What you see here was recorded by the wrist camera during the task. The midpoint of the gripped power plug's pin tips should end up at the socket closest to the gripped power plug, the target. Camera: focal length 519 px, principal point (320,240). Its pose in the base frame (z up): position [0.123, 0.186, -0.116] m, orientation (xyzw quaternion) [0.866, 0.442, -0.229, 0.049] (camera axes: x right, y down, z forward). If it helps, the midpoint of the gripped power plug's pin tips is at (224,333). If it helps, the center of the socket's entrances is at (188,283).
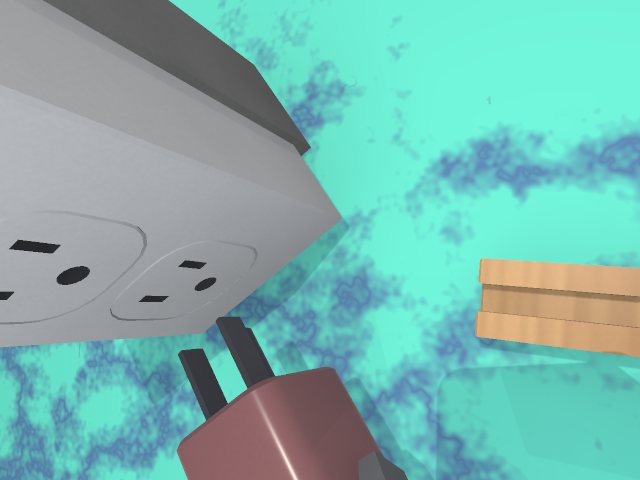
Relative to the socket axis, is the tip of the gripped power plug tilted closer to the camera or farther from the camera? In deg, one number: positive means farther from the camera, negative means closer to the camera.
2

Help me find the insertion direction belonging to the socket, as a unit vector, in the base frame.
[-1.00, 0.00, 0.00]

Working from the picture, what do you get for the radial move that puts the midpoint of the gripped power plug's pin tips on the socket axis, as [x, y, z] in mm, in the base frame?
[0.0, 0.3, 3.9]

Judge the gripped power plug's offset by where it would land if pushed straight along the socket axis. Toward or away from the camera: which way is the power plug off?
Away from the camera

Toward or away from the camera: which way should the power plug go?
Toward the camera

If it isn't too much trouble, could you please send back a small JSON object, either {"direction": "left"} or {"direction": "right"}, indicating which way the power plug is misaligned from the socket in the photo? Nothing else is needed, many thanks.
{"direction": "right"}

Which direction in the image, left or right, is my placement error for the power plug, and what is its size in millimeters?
Right, 1.9 mm

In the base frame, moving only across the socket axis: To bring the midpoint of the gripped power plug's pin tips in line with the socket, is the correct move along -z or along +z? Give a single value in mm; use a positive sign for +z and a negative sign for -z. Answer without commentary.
3.9

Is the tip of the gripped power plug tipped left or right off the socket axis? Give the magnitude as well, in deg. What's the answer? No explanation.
2 degrees right
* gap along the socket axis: 13.2 mm
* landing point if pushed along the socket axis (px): (199,284)
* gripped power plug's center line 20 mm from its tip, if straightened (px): (266,414)
